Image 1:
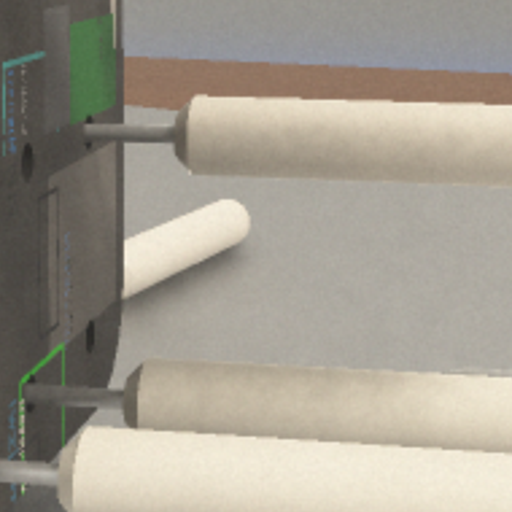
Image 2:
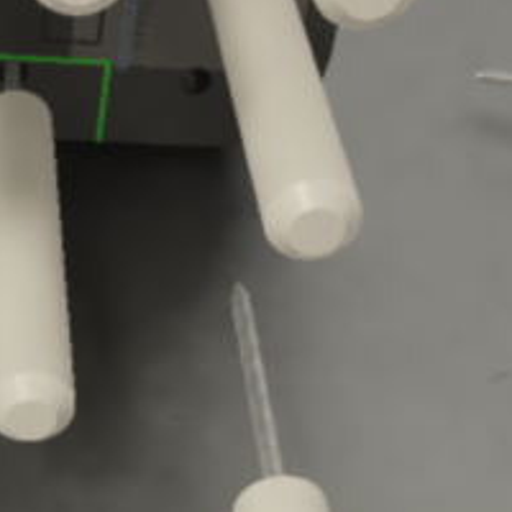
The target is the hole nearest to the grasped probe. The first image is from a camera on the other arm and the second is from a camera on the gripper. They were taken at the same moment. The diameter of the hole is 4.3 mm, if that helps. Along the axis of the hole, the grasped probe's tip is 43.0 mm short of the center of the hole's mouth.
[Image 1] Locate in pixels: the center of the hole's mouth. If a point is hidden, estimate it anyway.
(90, 336)

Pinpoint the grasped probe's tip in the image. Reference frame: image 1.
(441, 374)

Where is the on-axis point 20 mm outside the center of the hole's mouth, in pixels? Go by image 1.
(250, 345)

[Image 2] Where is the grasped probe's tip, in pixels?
(236, 281)

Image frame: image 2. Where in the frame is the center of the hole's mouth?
(196, 81)

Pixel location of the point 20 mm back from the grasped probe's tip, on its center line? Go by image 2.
(257, 391)

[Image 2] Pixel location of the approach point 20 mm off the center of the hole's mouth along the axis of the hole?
(213, 160)

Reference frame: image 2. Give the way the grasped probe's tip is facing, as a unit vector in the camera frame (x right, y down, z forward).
[0.01, -0.63, 0.77]

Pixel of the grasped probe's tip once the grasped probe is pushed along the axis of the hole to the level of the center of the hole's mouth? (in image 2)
(197, 96)

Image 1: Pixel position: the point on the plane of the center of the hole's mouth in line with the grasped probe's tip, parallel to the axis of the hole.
(91, 354)

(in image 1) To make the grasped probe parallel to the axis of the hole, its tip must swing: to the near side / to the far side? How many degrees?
Unclear from this view: probably between 18° to the near side and 21° to the far side. A closer look or another angle would help.

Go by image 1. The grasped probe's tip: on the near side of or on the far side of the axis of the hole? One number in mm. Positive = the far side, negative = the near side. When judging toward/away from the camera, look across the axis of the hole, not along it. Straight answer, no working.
+1

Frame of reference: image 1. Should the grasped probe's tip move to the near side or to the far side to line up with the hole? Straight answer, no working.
near side

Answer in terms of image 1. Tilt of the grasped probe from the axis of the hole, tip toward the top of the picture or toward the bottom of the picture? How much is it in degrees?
Unclear from this view: somewhere between 8° up and 30° down. I'd look again from closer, or from another side.

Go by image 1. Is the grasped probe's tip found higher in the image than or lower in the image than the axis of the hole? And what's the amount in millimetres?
2 mm lower
